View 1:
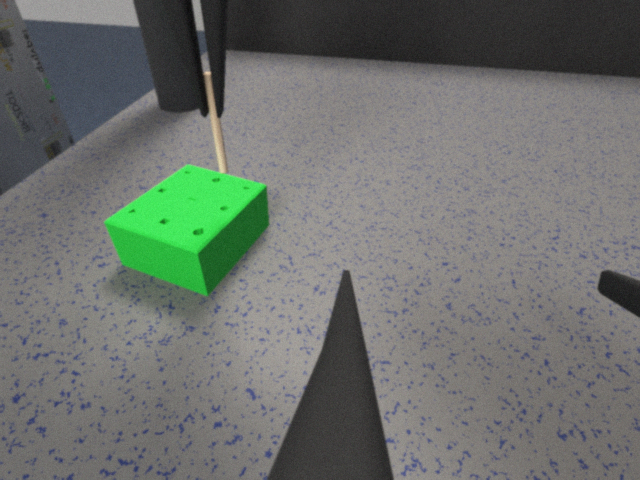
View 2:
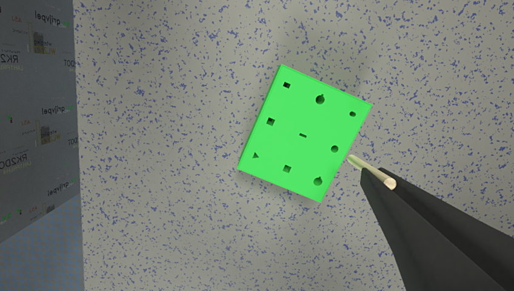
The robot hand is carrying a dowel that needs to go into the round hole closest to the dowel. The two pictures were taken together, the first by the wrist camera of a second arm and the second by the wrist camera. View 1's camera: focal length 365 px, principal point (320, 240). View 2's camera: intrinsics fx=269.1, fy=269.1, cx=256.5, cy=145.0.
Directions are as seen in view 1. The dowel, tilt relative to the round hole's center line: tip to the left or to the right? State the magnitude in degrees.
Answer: Right, 1°

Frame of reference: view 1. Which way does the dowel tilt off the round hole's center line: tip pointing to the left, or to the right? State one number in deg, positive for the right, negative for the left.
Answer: 1

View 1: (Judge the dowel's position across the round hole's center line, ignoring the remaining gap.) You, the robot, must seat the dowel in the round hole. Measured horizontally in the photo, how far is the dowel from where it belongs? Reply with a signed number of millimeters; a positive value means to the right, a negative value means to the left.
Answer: +2.9 mm

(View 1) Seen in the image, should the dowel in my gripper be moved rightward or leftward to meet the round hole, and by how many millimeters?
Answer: Leftward, 2.9 mm

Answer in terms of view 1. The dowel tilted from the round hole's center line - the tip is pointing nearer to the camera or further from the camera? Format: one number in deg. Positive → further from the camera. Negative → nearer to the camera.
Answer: -6

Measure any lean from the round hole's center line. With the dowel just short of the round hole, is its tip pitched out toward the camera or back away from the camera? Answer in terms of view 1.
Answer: Out toward the camera

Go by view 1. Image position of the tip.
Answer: (224, 172)

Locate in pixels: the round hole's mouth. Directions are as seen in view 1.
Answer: (224, 208)

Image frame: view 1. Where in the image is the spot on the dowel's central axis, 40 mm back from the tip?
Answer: (211, 92)

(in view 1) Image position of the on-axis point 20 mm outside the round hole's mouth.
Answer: (219, 177)

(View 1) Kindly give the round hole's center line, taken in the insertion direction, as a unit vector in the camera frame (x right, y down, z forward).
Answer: [-0.04, 0.77, 0.64]

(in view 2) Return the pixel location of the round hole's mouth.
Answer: (334, 149)

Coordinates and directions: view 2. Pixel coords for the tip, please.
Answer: (351, 158)

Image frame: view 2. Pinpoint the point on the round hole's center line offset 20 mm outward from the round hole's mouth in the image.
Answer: (344, 158)

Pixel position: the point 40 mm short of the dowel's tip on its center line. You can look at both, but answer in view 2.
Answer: (380, 178)

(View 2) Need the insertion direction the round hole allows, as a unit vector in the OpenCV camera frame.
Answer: [0.02, -0.24, 0.97]

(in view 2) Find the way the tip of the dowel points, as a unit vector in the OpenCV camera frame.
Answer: [0.05, -0.15, 0.99]

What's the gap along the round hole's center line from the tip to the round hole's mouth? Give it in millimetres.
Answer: 22.6 mm

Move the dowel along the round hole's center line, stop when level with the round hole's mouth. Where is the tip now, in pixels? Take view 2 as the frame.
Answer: (339, 147)

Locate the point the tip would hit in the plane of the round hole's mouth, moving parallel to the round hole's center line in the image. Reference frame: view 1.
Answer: (229, 207)

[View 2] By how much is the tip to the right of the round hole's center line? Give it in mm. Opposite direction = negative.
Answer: 2.8

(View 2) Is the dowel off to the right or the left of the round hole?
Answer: It's off to the right.
